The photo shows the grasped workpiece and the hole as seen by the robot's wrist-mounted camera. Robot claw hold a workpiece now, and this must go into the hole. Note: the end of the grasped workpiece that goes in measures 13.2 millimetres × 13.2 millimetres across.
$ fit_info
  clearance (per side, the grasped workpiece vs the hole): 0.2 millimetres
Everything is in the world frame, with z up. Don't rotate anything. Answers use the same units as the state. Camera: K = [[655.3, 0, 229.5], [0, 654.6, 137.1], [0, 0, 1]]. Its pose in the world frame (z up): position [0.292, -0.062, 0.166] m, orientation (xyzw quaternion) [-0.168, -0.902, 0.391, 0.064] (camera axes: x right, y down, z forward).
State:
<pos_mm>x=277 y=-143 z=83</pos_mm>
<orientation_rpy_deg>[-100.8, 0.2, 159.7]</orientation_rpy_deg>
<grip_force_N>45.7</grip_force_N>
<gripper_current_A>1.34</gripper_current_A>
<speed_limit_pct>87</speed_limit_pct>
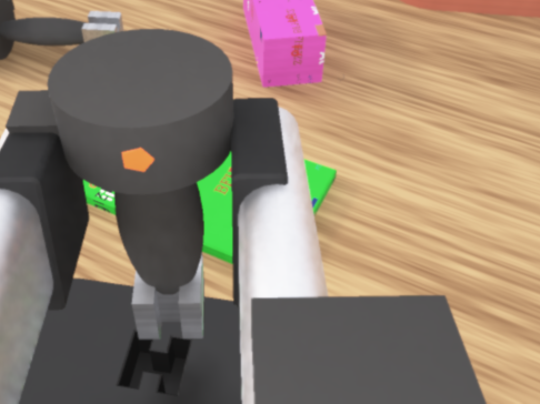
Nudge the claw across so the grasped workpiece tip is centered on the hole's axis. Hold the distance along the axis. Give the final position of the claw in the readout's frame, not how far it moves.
x=283 y=-143 z=83
